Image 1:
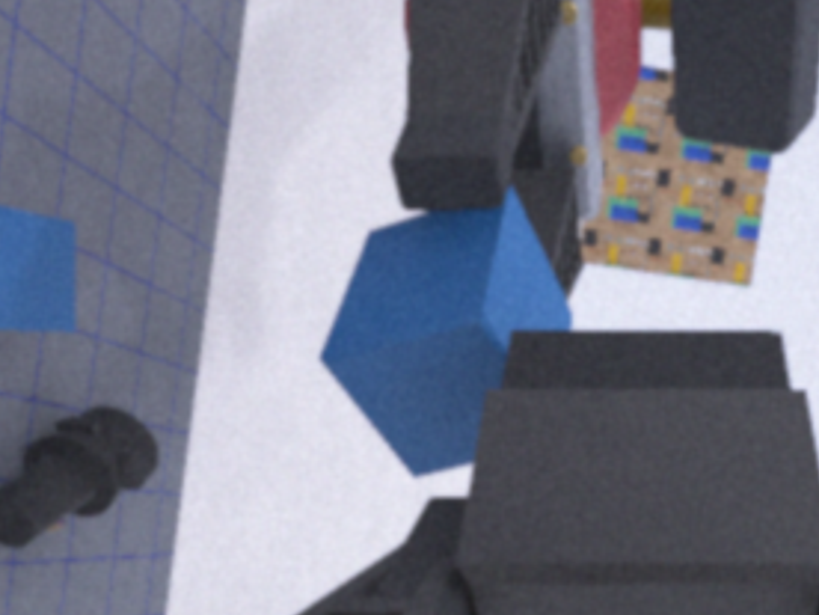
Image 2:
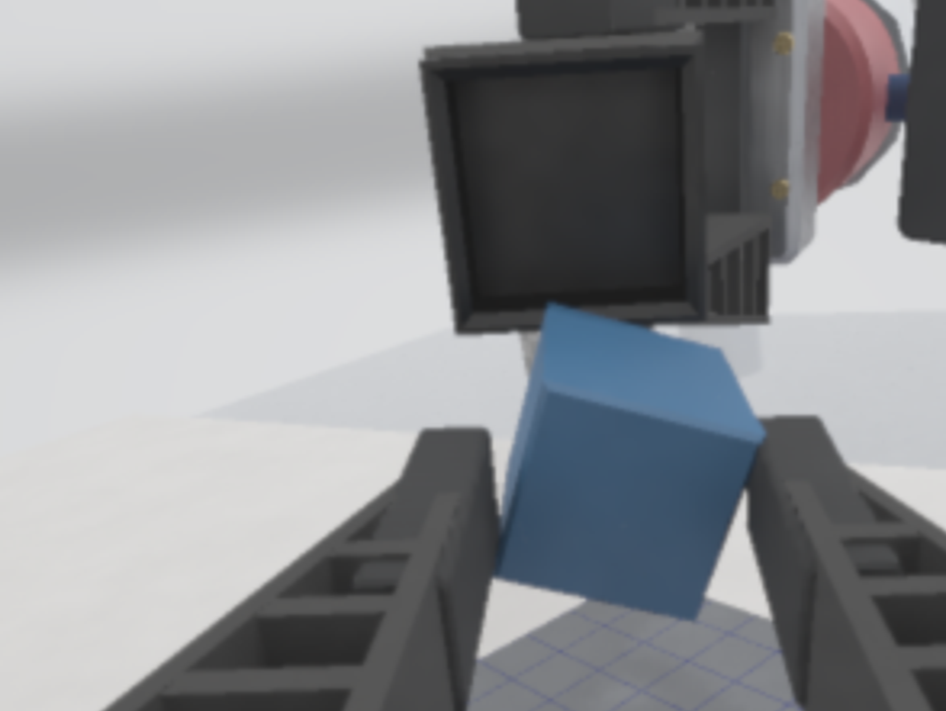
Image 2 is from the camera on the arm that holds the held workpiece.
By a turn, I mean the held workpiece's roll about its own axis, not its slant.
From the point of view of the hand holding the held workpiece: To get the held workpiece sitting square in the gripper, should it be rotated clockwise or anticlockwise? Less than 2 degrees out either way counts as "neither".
anticlockwise

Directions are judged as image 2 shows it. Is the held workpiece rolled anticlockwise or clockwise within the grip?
clockwise

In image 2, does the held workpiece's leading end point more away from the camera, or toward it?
away
